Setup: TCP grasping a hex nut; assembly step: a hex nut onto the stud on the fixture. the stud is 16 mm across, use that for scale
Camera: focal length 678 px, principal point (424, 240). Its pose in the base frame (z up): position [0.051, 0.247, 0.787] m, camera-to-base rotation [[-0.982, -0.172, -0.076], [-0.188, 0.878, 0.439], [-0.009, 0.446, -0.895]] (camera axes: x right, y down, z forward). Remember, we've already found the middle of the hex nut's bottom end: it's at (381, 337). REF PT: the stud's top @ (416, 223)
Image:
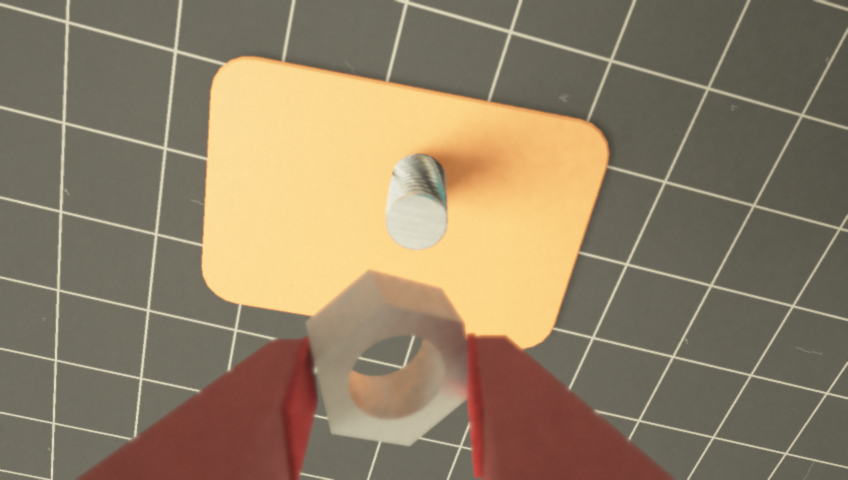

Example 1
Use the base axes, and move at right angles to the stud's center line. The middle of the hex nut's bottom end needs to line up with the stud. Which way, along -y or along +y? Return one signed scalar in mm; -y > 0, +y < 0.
3.3
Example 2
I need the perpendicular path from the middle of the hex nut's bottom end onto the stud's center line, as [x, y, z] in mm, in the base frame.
[-5.3, -3.3, 0.0]
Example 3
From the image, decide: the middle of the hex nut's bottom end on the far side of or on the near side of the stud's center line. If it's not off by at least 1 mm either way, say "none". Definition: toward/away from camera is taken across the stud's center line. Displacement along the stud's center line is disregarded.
Far side
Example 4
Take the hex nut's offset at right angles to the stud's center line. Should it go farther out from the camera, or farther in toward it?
Farther in toward the camera, 2.7 mm.
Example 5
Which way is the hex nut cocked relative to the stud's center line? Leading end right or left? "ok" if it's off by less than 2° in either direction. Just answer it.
Left
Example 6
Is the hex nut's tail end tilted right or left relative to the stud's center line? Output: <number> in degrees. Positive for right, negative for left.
16
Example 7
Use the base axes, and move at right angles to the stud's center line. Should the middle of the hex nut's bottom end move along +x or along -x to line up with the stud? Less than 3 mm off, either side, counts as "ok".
-x
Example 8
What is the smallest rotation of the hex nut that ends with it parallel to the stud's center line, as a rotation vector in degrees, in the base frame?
[-6, 15, 0]
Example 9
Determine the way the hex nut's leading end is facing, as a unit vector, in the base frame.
[0.26, 0.11, -0.96]
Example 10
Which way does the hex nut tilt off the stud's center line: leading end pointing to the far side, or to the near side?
Far side
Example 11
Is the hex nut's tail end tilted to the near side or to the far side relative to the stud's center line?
Near side
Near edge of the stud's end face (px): (418, 196)
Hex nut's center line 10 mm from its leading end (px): (393, 366)
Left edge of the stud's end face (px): (387, 221)
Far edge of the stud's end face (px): (414, 249)
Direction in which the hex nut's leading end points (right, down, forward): [-0.27, -0.38, 0.89]
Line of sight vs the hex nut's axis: 33°
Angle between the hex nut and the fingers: 16°
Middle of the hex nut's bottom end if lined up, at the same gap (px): (412, 328)
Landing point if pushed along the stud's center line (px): (393, 231)
